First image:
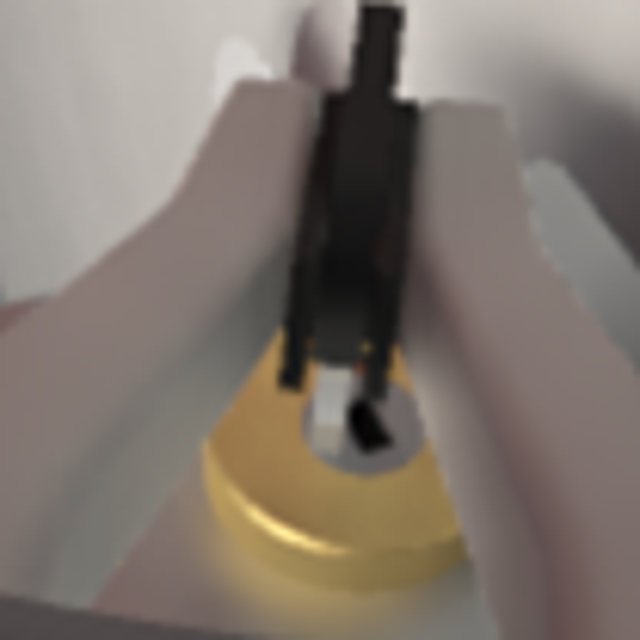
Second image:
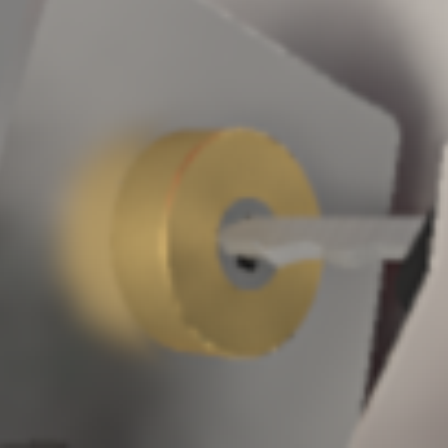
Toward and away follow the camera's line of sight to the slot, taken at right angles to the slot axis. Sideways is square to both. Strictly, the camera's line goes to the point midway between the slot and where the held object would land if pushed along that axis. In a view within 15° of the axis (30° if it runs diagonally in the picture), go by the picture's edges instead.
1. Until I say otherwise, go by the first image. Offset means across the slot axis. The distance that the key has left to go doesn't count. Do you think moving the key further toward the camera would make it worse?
Yes

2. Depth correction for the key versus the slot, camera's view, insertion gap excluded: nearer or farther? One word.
farther

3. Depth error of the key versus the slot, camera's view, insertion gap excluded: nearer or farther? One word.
nearer

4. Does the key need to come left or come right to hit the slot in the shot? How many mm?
Right, 3.4 mm

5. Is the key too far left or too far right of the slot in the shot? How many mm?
Left, 3.4 mm

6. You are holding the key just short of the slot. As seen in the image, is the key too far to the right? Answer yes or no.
No

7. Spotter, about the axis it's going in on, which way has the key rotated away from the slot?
Clockwise

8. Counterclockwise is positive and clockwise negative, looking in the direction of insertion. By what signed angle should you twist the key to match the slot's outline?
+30°

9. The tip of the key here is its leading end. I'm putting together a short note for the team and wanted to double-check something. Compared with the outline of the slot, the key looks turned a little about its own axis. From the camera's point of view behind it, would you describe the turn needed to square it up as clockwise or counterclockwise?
Counterclockwise
